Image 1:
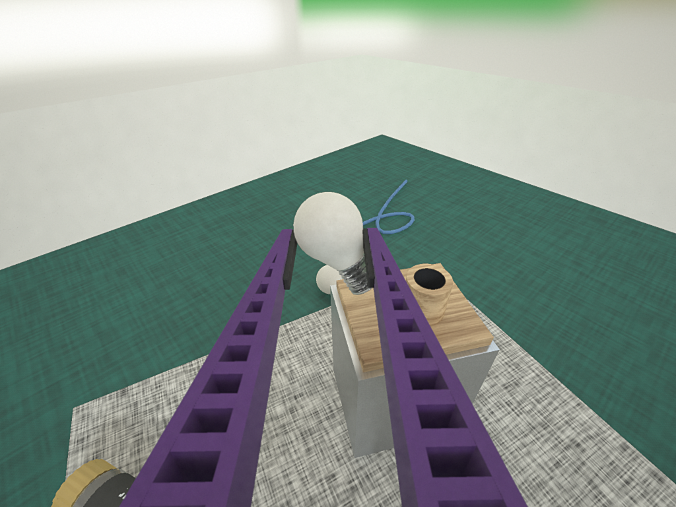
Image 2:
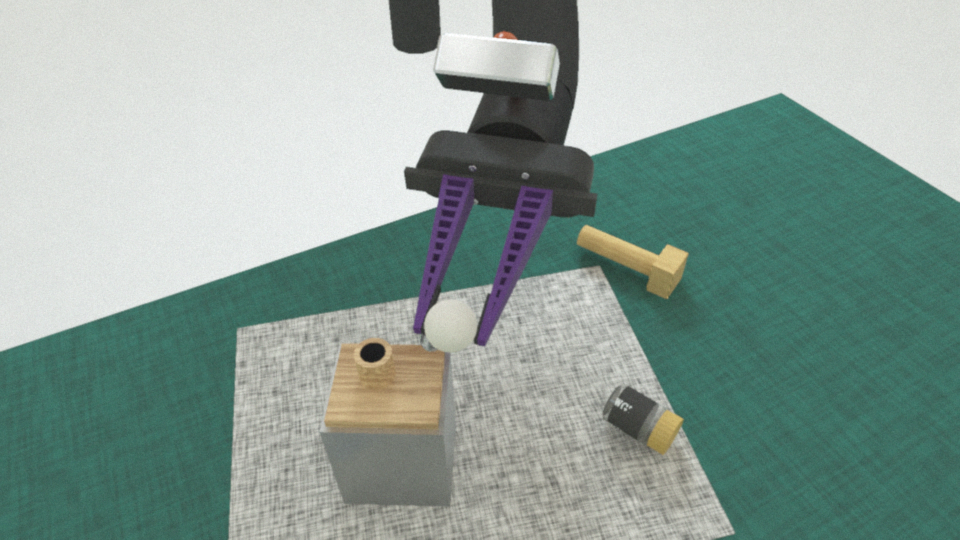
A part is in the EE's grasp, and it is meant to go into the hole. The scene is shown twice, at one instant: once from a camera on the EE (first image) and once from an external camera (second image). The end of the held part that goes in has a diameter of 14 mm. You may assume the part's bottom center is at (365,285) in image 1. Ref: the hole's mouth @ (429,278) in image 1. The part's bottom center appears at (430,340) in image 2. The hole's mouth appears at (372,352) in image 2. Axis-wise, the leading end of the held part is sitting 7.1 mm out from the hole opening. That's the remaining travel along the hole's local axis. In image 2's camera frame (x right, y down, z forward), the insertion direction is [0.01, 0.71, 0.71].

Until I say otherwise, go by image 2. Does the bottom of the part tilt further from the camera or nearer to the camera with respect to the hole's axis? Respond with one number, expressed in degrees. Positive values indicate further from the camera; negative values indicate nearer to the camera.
+28
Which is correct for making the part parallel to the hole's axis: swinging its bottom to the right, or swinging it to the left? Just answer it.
right
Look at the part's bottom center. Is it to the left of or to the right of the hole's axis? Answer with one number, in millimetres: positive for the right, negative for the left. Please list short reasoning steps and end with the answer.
Bottom at (430,340), hole at (372,352)
Gap along the axis ≈ 7.1 mm
Pushed straight in, it lands at (431,347)
Its miss has a component of 58.5 px to the right
Scale that way ≈ 1.76 px/mm
Offset = 58.5 / 1.76 = 33.2 mm
=> +33.2
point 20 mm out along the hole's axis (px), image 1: (437,245)
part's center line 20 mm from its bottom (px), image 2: (443,331)
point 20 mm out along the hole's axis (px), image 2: (368,330)
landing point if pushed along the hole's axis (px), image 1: (364,296)
